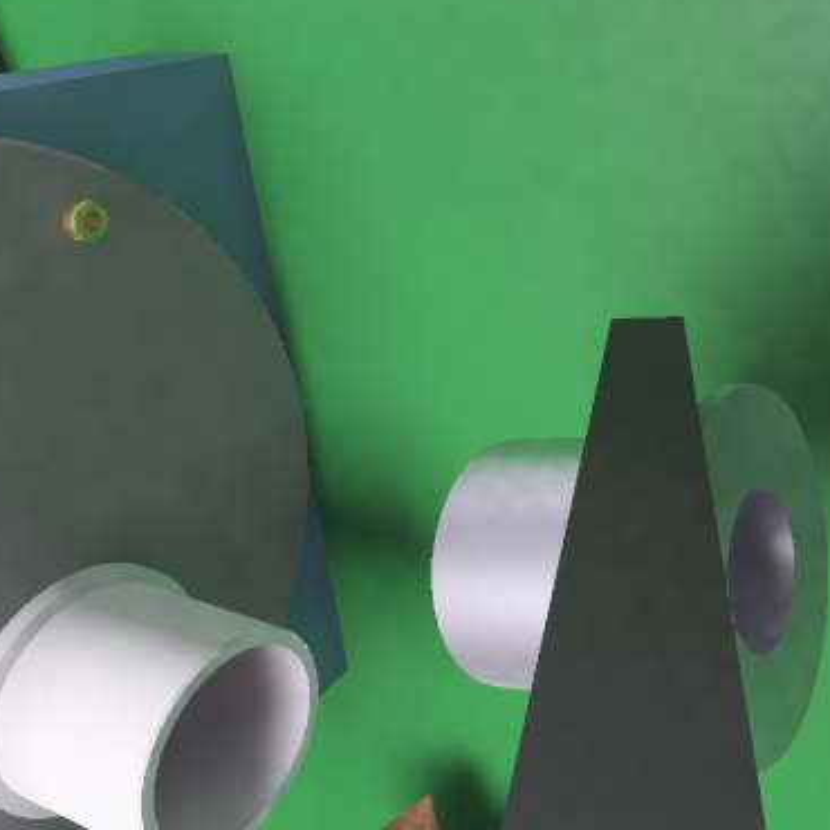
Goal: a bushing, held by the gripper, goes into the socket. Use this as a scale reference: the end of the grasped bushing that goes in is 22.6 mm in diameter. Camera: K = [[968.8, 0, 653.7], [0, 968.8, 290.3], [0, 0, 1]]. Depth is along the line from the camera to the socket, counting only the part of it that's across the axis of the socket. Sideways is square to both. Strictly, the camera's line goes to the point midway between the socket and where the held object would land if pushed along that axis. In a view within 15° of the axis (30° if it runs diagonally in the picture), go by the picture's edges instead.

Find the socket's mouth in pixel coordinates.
[238, 744]
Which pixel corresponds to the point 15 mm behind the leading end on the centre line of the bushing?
[649, 564]
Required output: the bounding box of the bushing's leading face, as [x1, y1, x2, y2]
[431, 439, 580, 685]
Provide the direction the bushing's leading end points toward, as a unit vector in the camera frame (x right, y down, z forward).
[-0.87, 0.10, 0.49]
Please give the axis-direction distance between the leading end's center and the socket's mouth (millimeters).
41
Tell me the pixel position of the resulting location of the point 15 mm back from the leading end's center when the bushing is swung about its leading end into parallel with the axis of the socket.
[657, 595]
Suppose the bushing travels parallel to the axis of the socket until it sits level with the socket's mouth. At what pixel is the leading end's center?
[205, 480]
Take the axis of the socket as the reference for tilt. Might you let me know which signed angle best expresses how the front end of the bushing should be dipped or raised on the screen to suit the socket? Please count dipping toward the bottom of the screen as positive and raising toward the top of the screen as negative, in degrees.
-7°
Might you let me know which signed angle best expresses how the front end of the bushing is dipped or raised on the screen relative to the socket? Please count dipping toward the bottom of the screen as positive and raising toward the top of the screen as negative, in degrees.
+7°
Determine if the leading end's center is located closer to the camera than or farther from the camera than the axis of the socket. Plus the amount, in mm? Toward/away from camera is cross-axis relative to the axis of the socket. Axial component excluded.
24 mm closer
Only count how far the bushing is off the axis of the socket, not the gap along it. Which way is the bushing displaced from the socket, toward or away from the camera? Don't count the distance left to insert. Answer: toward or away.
toward
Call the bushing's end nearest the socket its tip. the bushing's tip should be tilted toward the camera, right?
yes
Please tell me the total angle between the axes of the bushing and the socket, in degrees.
13
